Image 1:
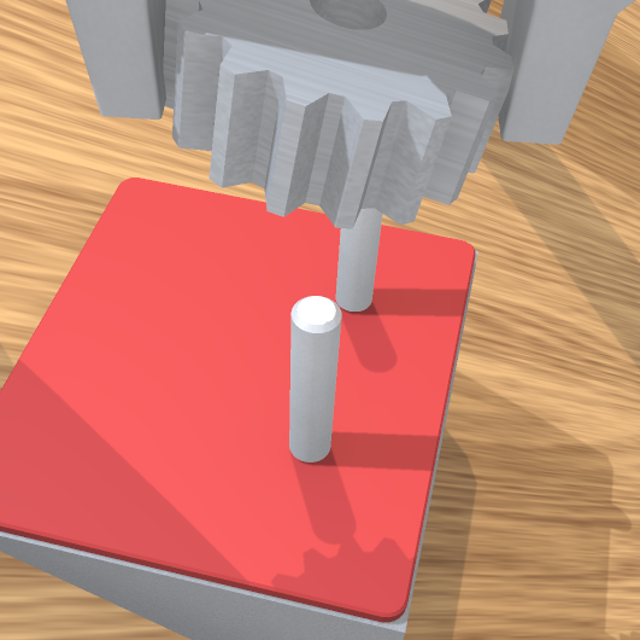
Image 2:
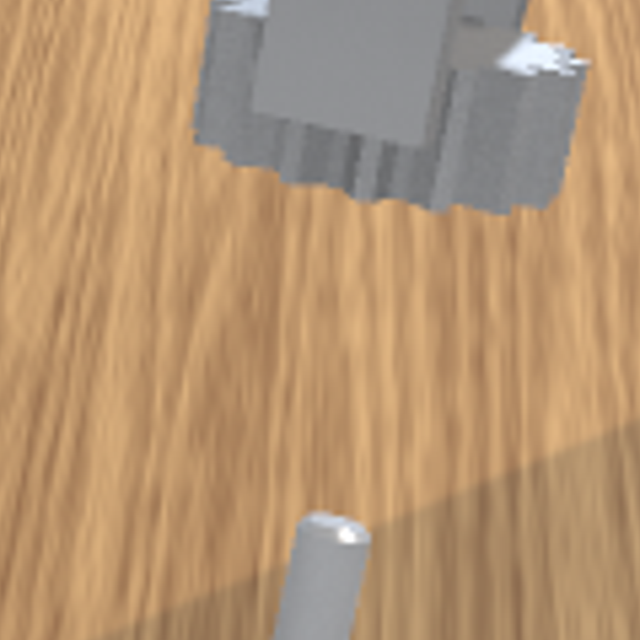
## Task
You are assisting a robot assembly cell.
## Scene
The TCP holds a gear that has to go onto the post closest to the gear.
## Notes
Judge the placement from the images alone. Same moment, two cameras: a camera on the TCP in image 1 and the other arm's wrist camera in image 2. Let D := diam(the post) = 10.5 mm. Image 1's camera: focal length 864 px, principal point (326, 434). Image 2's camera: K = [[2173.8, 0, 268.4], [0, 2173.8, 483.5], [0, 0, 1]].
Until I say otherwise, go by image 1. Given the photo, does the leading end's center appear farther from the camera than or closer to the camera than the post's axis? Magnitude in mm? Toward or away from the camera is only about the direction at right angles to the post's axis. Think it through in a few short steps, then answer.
Image 1: leading end at (324, 115), post at (316, 310)
Image 2: leading end at (375, 160), post at (336, 522)
Let g be the gap along the axis, d the offset away from image 1's camera, and s the offset to the right in image 1
s ≈ -0.3 mm
In image 1 it looks 30.0 mm out along the axis: 0.68 g + 0.73 d = 30.0
In image 2 it looks 48.5 mm out along the axis: 0.97 g - 0.03 d - 0.22 s = 48.5
Solving: g = 49.8 mm, d = -5.3 mm
So: closer, 5.3 mm

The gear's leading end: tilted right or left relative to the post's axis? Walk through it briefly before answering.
Leading end at (324, 115)
10 mm back along its center line: (337, 57)
If it were straight, that would be at (327, 56)
The difference has a component of 9.9 px right
At about 6.82 px/mm, that's 9.9 / 6.82 = 1.5 mm
Its back end leans asin(1.5 / 10) = 9° that way, so its leading end points left
So: left
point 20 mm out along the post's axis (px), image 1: (320, 236)
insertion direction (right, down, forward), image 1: [-0.04, 0.57, 0.82]
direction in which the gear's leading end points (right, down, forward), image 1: [-0.19, 0.56, 0.81]
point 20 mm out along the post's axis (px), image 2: (366, 382)
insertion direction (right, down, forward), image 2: [-0.20, 0.96, 0.22]
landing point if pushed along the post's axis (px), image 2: (300, 513)
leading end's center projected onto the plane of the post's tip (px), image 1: (314, 329)
